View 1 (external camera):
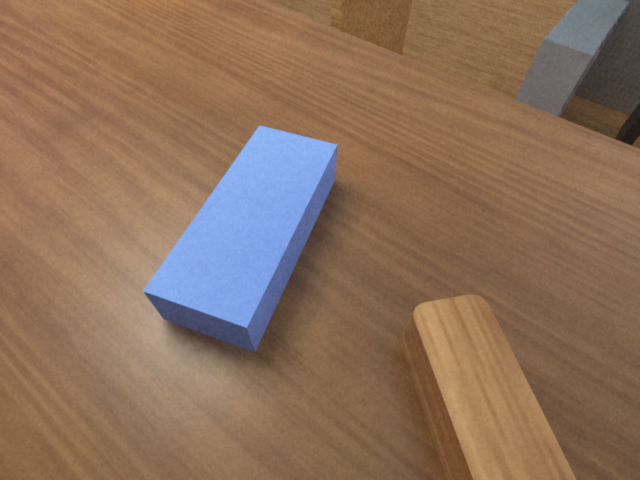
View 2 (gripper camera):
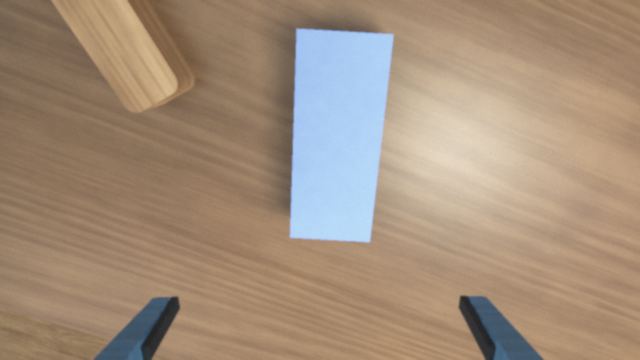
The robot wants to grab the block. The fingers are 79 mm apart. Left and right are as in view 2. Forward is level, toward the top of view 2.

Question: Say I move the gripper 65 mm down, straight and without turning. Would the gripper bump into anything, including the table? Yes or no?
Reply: No

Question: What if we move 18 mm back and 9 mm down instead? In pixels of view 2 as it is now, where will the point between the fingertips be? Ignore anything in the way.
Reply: (318, 329)

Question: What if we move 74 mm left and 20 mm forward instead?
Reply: (43, 235)

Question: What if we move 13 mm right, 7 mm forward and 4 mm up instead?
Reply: (367, 287)

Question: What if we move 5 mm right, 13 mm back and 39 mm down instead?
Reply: (332, 264)

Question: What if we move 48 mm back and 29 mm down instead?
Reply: (319, 355)

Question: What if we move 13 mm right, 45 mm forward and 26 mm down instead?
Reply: (361, 126)
